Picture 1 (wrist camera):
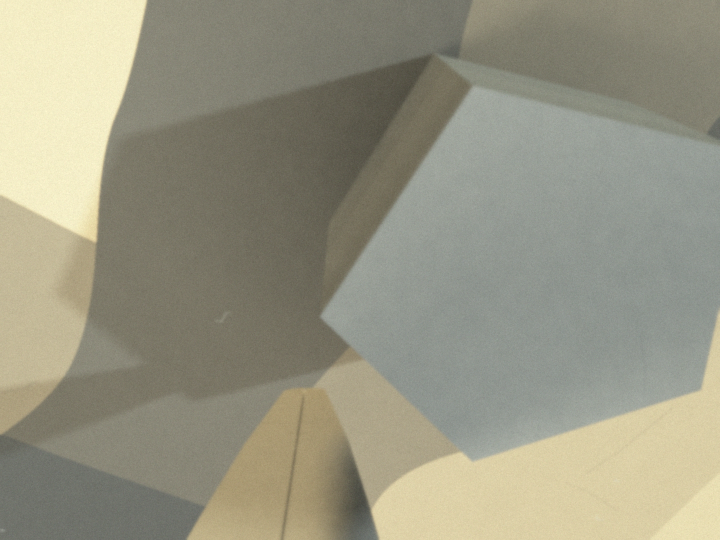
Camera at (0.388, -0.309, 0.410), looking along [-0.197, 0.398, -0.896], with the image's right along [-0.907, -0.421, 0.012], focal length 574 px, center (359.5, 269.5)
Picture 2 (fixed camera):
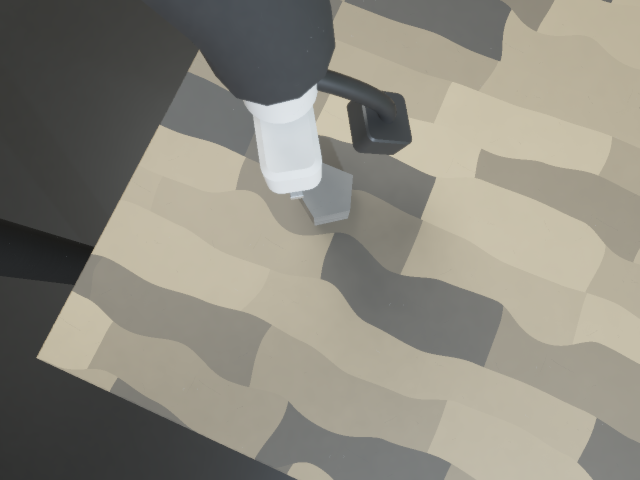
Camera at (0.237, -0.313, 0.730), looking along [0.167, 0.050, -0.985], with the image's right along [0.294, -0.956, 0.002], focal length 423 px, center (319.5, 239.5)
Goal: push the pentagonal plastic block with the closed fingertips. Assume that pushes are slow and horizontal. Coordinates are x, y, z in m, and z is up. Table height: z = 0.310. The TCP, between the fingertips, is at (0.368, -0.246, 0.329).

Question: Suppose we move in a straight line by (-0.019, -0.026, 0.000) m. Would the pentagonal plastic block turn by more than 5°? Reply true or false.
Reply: true

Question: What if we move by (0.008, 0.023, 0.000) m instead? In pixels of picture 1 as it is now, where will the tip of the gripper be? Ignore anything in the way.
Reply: (220, 473)

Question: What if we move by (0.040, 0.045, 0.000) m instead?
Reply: (26, 500)
